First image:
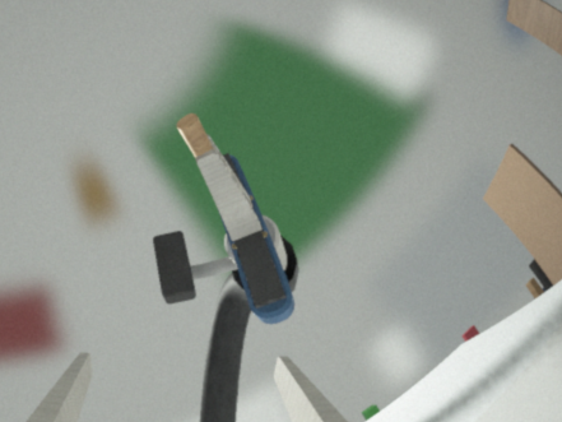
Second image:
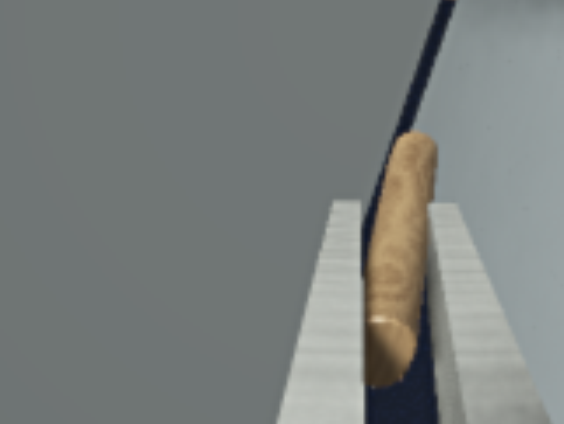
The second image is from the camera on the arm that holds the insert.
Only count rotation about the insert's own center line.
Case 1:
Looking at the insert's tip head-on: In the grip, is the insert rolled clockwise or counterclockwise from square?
counterclockwise

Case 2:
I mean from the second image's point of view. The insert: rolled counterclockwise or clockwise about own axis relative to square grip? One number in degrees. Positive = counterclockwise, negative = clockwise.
-15

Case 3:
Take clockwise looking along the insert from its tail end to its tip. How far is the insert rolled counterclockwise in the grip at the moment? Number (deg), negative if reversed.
-15

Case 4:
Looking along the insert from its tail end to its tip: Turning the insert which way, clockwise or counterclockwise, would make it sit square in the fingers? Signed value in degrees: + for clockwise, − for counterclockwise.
-15
